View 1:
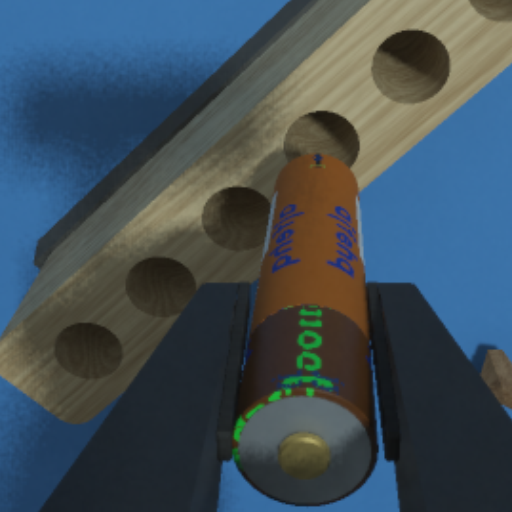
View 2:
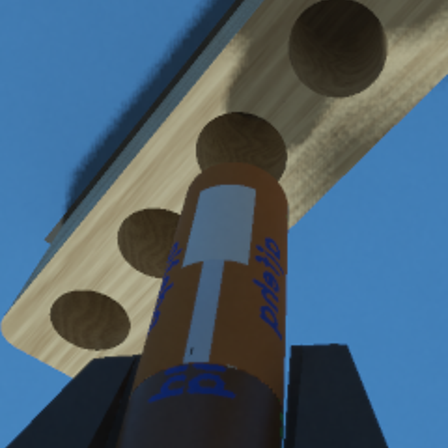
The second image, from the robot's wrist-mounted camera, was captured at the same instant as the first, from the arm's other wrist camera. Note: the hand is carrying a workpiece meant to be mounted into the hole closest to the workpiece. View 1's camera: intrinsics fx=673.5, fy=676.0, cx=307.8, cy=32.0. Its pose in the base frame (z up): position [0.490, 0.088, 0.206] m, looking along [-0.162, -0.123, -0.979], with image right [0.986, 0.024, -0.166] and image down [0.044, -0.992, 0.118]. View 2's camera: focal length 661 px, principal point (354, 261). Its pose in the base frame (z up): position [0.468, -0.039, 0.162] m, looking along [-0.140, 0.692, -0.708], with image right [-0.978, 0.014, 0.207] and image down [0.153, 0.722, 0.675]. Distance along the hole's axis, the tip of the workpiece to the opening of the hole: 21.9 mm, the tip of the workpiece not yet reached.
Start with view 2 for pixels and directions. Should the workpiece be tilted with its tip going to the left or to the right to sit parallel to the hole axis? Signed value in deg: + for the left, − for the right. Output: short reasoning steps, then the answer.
Tip at (237, 206)
50 mm back along its center line: (205, 422)
If it were straight, that would be at (189, 416)
The difference has a component of 17.6 px to the right
At about 8.64 px/mm, that's 17.6 / 8.64 = 2.0 mm
Its tail end leans asin(2.0 / 50) = 2° that way, so its tip points to the left
=> -2
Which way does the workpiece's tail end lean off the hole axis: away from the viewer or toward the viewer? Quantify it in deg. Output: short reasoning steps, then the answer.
If it were straight, the workpiece would be seen about 30° from end-on
It's seen about 31° from end-on
Its tail end leans 31 - 30 = 1° away from the viewer, so its tip points toward the viewer
=> 1° away
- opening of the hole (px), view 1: (321, 146)
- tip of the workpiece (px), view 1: (316, 191)
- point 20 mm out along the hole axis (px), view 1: (323, 187)
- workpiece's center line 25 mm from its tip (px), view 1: (313, 260)
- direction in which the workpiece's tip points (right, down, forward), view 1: [0.03, -0.27, 0.96]
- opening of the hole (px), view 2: (241, 155)
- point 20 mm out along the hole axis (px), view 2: (230, 202)
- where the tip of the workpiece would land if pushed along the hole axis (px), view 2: (249, 155)
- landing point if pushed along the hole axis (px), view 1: (315, 145)
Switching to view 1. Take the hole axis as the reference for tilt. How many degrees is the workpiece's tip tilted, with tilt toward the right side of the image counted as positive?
2°
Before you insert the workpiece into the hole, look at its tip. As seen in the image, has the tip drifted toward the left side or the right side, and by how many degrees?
The right side, 2 degrees
